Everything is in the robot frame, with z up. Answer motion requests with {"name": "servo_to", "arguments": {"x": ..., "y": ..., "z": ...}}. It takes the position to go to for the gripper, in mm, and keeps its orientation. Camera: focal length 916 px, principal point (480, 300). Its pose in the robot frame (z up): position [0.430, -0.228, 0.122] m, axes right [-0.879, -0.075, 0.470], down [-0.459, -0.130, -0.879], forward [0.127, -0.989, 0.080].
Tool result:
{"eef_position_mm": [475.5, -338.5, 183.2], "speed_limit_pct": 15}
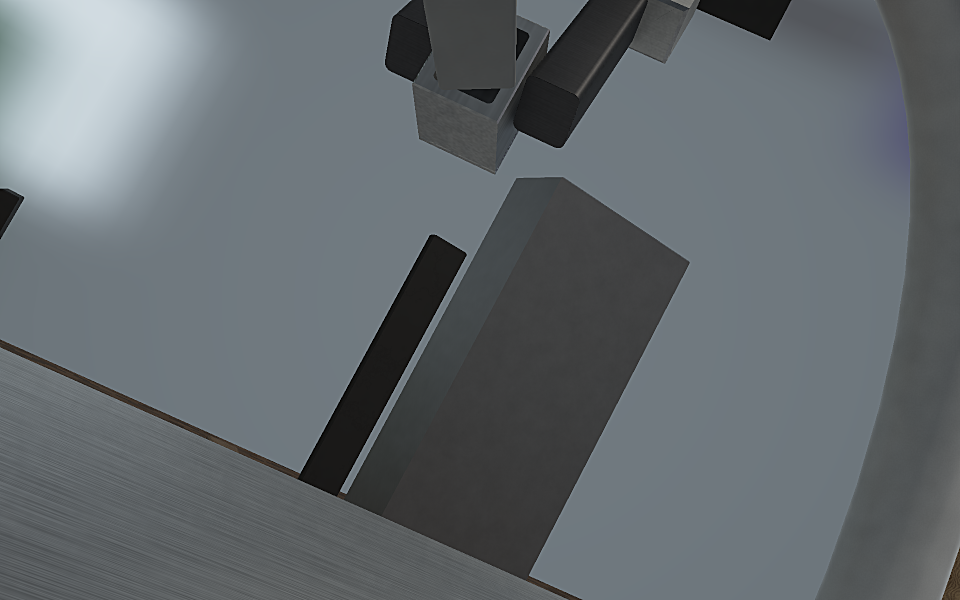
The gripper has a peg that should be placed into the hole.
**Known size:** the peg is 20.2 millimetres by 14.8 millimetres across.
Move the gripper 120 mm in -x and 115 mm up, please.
{"name": "servo_to", "arguments": {"x": 355.5, "y": -338.5, "z": 298.2}}

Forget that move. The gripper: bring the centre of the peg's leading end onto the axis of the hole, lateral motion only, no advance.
{"name": "servo_to", "arguments": {"x": 481.5, "y": -340.9, "z": 196.9}}
